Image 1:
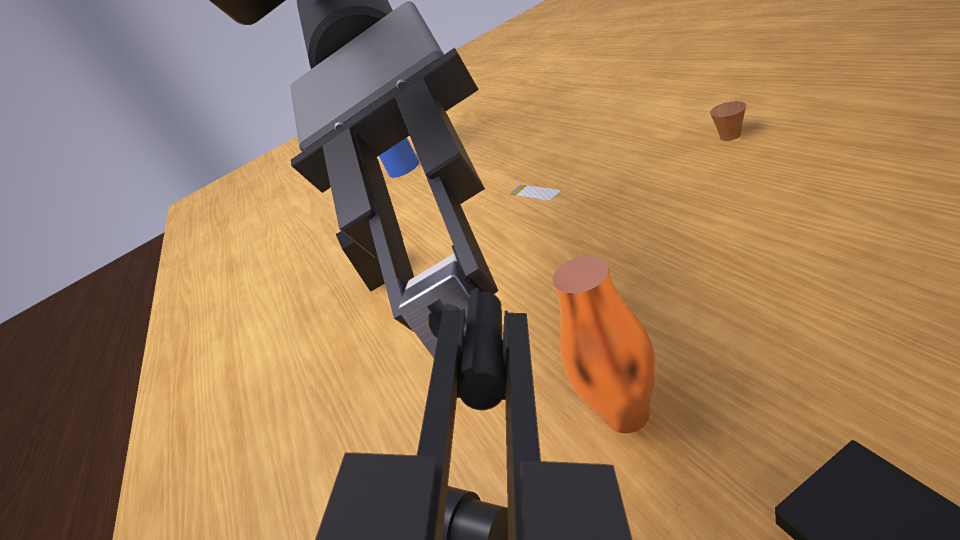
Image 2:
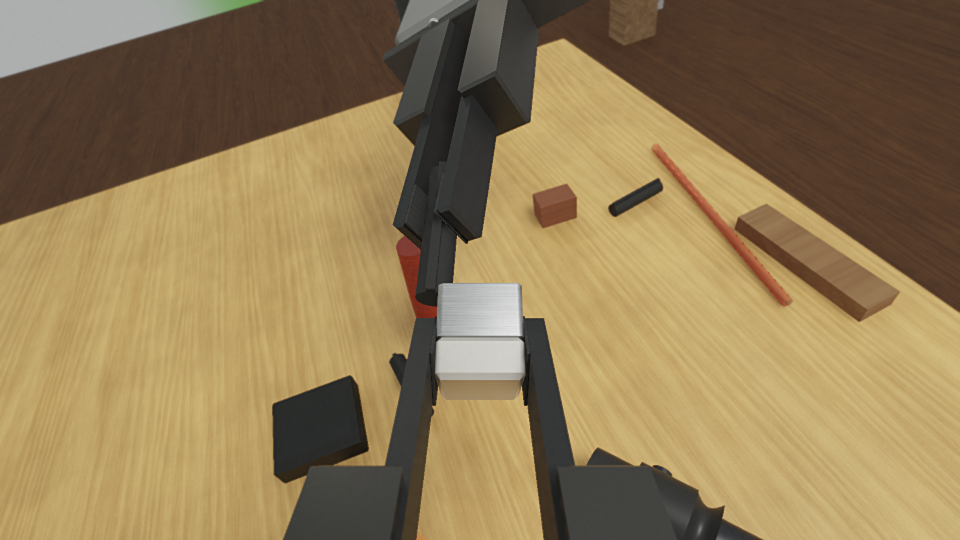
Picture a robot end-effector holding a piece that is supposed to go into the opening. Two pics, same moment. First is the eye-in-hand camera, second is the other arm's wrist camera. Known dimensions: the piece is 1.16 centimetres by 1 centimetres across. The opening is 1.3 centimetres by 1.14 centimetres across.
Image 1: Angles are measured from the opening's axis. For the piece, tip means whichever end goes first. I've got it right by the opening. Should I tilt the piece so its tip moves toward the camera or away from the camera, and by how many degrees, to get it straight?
Tip away from the camera, 2°
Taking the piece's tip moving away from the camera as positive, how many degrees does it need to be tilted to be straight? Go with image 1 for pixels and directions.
2°
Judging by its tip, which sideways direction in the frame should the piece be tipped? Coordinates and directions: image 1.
Left
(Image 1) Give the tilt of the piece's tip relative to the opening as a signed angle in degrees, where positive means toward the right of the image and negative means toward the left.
+2°
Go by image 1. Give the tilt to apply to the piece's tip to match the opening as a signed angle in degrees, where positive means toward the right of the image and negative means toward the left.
-2°
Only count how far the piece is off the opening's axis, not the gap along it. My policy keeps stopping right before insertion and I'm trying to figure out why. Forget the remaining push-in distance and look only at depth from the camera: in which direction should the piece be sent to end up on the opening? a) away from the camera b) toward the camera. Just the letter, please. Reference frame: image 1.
a
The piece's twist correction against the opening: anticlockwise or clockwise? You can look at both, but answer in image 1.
The twist correction is anticlockwise.
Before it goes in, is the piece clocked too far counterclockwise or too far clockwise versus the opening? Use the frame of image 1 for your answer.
clockwise
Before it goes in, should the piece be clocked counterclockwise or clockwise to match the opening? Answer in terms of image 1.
counterclockwise
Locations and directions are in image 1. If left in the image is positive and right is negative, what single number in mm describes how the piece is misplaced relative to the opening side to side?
-11.2 mm
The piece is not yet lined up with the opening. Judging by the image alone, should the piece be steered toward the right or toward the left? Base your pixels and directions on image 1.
Toward the left
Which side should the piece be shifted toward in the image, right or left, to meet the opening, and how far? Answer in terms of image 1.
Left, 11.2 mm
